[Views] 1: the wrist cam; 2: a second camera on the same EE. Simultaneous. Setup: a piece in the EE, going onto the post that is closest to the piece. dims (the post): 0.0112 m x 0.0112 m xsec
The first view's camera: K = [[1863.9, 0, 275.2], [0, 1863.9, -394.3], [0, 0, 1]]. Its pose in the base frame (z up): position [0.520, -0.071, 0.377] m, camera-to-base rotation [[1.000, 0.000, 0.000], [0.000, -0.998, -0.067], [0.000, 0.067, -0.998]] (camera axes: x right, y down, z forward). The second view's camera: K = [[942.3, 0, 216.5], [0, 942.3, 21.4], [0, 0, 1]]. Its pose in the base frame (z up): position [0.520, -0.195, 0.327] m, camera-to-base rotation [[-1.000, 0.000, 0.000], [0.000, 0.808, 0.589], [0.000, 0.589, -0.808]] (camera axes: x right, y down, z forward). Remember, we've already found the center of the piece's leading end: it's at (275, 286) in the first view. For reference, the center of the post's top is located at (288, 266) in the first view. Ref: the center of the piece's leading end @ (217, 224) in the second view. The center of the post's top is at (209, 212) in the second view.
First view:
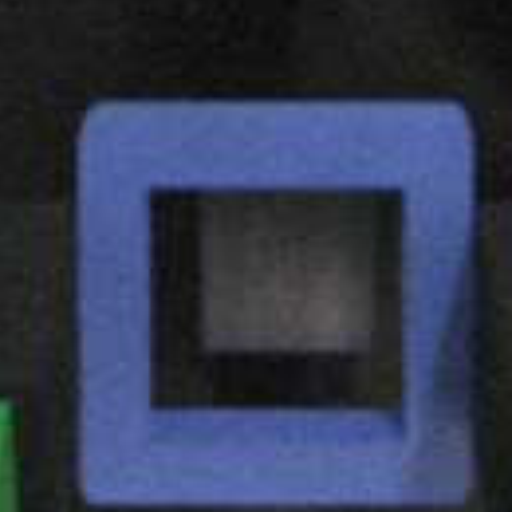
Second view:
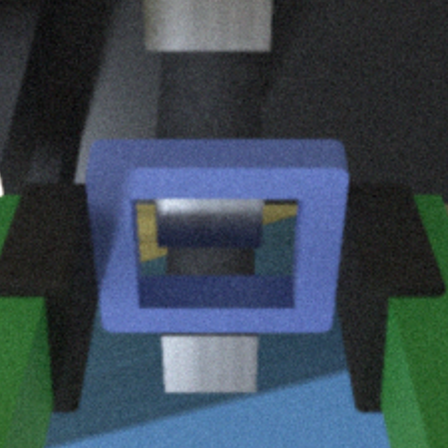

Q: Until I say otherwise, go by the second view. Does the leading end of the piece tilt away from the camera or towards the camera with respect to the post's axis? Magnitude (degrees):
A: 0°

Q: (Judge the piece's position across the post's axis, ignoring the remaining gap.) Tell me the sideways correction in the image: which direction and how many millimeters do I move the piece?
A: Left, 1 mm

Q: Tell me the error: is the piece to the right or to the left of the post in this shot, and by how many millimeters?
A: To the right, 1 millimeter
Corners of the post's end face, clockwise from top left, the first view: (201, 181), (375, 181), (374, 350), (202, 350)
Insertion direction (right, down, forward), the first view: [0.00, -0.07, 1.00]
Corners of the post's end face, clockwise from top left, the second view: (152, 173), (264, 173), (261, 248), (157, 248)
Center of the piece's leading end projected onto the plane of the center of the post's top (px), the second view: (217, 209)
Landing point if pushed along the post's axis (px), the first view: (275, 272)
